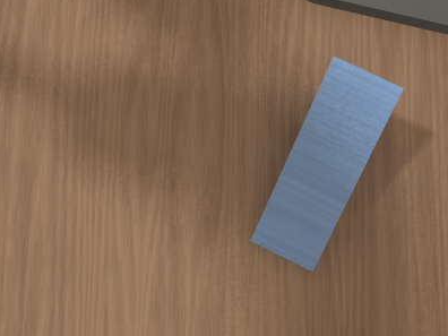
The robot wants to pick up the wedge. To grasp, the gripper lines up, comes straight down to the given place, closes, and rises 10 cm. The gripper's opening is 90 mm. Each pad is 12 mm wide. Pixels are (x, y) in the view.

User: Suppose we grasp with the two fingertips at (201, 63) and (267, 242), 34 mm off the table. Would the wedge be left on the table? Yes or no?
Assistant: Yes
